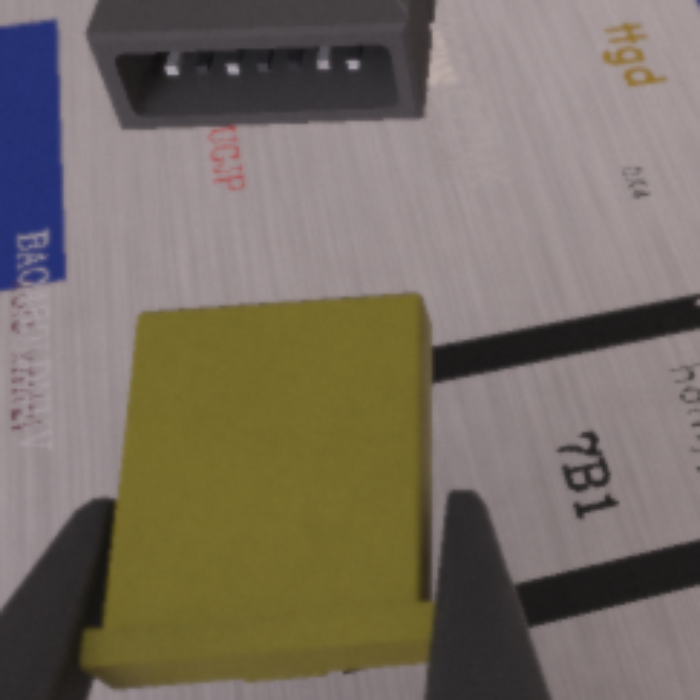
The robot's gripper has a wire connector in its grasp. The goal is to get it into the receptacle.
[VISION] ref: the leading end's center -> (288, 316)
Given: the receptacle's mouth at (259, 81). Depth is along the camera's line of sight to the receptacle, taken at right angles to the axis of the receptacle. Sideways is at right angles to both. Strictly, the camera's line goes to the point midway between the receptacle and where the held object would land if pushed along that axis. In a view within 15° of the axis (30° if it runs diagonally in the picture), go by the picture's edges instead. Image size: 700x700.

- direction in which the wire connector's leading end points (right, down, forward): [-0.09, -0.88, 0.47]
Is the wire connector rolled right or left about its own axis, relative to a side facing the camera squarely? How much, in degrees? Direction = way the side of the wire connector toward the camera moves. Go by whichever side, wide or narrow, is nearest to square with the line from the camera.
14.9° left
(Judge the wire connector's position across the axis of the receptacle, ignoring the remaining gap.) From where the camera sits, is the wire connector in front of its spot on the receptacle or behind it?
behind
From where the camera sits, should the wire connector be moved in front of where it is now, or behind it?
in front
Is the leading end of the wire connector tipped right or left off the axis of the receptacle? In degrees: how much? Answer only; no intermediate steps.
6.4° left
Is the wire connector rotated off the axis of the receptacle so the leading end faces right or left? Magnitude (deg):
6.4° left
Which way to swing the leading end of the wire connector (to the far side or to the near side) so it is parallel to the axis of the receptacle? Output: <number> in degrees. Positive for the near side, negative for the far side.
-13.1
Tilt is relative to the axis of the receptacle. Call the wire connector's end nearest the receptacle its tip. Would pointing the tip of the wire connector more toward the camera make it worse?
Yes
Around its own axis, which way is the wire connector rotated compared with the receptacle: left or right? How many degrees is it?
0.6° left
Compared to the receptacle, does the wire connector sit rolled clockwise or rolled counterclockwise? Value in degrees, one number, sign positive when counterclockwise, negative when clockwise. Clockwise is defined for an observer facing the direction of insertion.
0.6
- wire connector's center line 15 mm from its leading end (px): (276, 550)
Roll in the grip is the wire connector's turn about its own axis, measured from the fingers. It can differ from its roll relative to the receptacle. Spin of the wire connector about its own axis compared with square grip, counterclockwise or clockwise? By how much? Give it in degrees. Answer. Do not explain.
0.8° clockwise
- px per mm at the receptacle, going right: 15.9
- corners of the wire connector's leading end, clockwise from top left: (135, 309), (421, 289), (433, 323), (159, 343)
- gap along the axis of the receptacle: 16.4 mm
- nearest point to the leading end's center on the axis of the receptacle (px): (219, 256)
